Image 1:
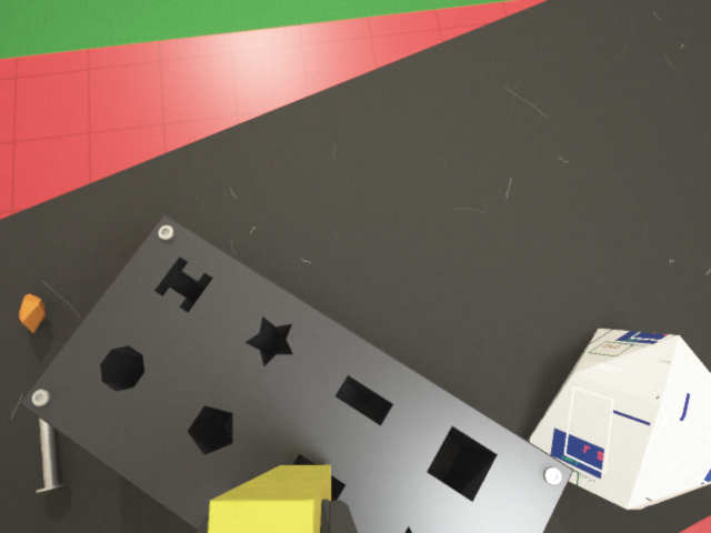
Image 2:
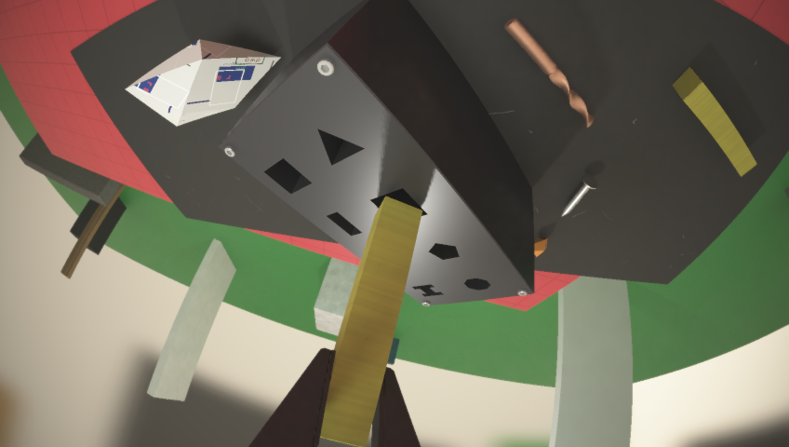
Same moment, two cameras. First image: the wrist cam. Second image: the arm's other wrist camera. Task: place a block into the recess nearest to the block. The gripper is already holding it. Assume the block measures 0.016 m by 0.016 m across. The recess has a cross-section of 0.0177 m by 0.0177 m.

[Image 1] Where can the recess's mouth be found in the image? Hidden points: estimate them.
(307, 494)

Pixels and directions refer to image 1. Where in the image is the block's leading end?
(305, 492)

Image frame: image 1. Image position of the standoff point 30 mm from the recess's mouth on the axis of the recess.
(299, 511)

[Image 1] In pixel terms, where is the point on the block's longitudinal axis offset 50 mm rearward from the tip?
(288, 517)

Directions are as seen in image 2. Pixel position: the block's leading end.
(397, 212)

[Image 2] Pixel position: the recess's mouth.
(398, 207)

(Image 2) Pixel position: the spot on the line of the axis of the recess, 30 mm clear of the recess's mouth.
(381, 270)

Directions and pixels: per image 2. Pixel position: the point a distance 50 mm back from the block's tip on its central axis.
(366, 328)

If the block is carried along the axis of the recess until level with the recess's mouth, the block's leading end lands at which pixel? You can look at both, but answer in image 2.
(399, 208)

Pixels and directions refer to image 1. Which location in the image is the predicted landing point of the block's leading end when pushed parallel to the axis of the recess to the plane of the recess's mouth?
(306, 491)

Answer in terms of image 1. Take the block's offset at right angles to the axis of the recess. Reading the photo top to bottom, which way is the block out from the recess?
Toward the top

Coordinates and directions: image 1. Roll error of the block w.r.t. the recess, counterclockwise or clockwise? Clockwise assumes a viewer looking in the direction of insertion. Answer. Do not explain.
counterclockwise

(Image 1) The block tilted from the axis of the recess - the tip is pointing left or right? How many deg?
0°

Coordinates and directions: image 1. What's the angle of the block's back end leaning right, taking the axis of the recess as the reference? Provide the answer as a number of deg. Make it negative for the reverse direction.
0

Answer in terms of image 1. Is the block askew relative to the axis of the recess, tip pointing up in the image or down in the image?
down

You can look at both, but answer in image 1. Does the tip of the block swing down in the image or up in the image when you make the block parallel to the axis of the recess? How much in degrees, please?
up, 2°

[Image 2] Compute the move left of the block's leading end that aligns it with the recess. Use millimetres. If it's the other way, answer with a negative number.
0
